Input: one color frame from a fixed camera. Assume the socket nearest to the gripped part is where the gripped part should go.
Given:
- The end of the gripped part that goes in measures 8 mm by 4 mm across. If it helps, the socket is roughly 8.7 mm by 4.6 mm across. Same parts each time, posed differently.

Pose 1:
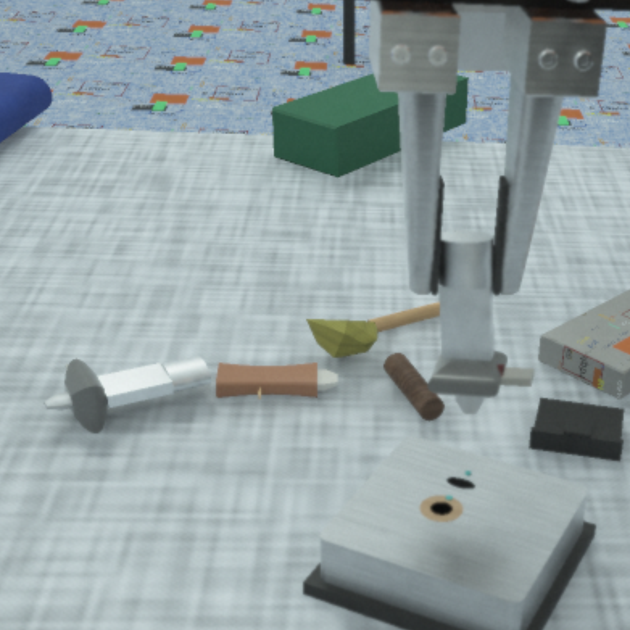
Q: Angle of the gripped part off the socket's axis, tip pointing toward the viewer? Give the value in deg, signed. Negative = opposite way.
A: 2

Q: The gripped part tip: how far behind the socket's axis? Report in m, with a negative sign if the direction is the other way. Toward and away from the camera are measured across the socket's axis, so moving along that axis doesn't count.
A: 0.003

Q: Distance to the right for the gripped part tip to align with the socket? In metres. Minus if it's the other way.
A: -0.001

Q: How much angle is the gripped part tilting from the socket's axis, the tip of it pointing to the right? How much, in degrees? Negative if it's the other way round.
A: 5
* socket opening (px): (460, 483)
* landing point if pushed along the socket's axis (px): (465, 476)
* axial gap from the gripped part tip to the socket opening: 0.021 m

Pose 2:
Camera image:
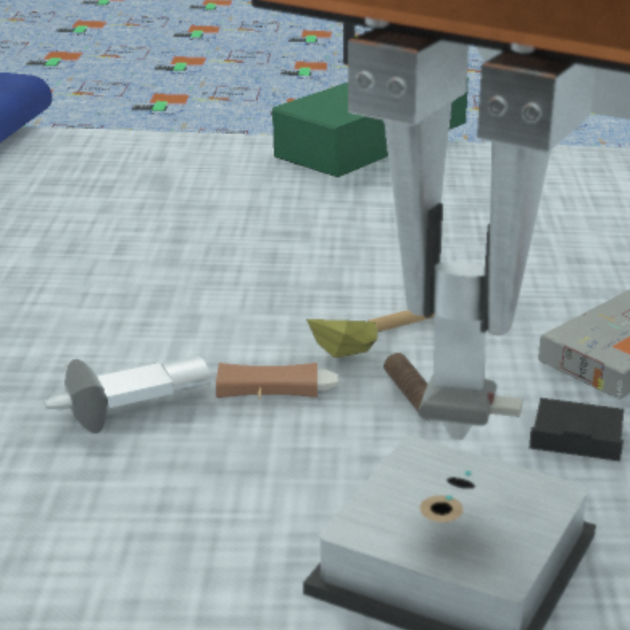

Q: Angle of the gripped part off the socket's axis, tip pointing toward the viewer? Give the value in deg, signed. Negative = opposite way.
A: 0

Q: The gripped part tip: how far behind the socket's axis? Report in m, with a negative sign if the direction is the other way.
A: 0.003

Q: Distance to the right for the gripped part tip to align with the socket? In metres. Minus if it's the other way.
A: 0.002

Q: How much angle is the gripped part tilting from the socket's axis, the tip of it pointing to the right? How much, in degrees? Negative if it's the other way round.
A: 1
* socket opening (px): (460, 483)
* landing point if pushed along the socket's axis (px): (454, 476)
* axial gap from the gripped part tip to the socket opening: 0.013 m
